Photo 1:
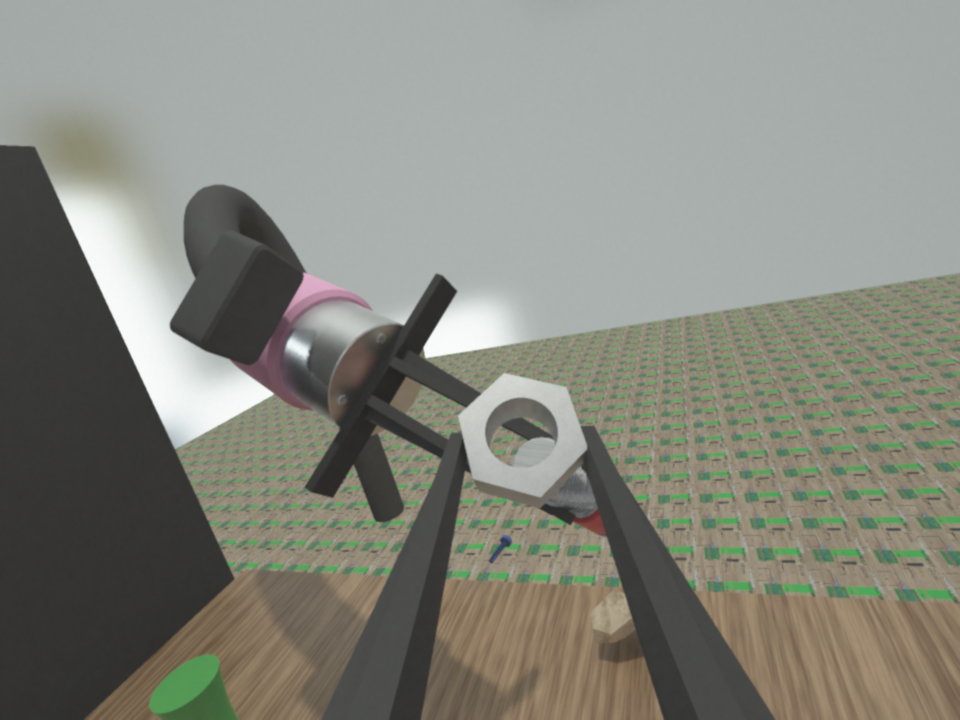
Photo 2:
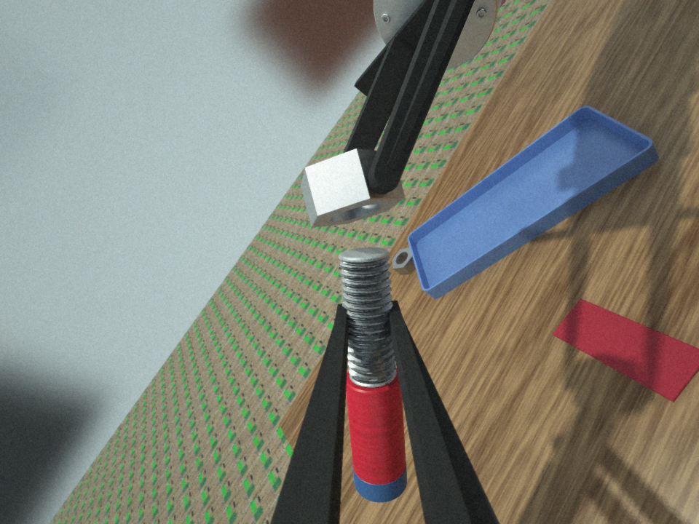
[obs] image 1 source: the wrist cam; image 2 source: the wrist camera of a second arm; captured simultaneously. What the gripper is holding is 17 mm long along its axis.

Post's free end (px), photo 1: (538, 465)
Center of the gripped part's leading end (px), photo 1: (522, 448)
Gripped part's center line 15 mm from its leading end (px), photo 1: (521, 433)
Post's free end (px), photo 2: (363, 252)
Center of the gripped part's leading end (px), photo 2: (356, 213)
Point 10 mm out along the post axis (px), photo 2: (361, 226)
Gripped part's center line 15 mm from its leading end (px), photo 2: (346, 174)
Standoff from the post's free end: 15.0 mm
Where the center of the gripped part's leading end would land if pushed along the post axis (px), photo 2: (359, 253)
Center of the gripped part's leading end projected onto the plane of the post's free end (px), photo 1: (538, 460)

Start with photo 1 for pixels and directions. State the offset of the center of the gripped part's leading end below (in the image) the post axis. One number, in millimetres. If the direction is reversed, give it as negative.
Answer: -1.8

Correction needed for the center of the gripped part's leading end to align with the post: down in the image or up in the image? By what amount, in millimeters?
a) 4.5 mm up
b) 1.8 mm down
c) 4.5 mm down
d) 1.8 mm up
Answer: b

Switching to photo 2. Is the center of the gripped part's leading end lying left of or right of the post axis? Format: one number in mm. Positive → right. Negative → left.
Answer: -1.5

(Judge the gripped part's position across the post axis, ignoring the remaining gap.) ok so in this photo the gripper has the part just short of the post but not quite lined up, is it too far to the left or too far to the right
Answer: too far to the left
